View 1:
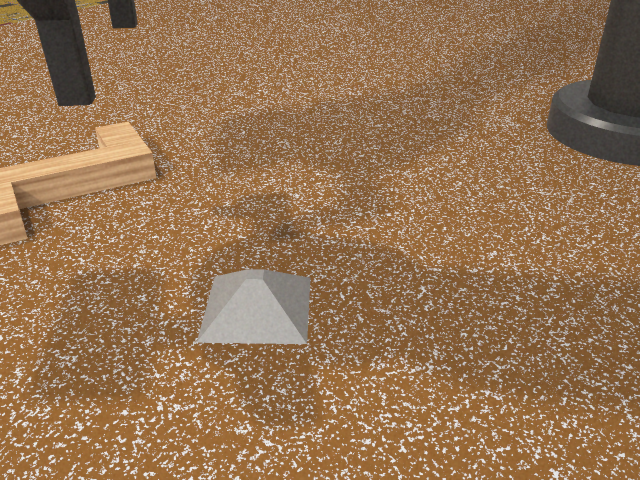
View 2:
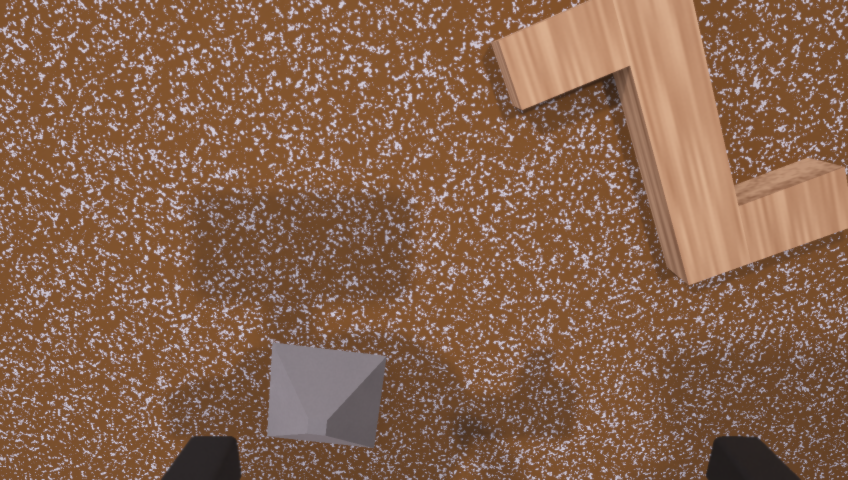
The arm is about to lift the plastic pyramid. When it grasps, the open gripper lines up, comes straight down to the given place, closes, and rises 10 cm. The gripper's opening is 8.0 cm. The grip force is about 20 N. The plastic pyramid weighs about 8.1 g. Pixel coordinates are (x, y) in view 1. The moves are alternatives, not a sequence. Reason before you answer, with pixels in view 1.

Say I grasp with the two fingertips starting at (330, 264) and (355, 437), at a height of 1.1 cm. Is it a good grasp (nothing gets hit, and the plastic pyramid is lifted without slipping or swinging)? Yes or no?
Way in: clear.
Between the pads: nothing. They close 1.5 cm to the side of it.
Answer: No

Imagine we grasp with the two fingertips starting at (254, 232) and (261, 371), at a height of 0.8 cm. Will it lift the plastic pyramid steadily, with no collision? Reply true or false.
Way in: clear.
The fingers overlap it by 0.7 cm from their tips.
They meet a corner or a slope.
That's too steep for friction to hold.
Answer: false
